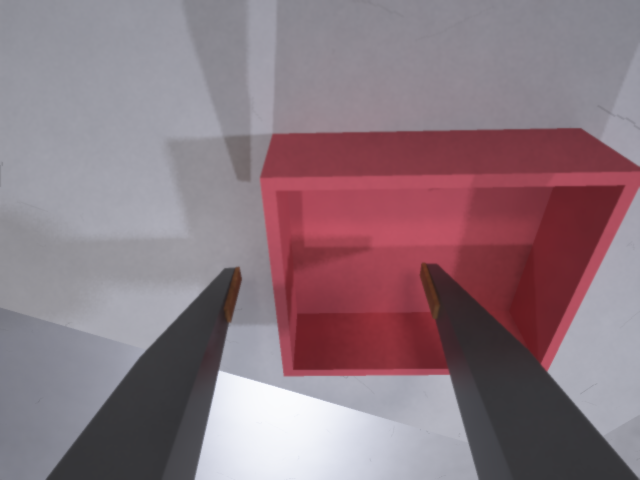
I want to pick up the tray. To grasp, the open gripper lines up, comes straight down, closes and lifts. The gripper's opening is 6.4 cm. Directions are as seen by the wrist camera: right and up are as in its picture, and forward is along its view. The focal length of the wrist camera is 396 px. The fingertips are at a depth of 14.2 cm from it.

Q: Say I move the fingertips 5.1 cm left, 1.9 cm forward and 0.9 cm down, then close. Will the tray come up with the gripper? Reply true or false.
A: false

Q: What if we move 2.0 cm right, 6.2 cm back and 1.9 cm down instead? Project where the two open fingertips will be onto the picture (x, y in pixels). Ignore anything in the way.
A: (276, 391) and (595, 387)

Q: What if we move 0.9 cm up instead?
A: (241, 248) and (420, 243)

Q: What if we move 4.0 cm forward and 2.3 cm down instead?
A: (258, 315) and (397, 312)
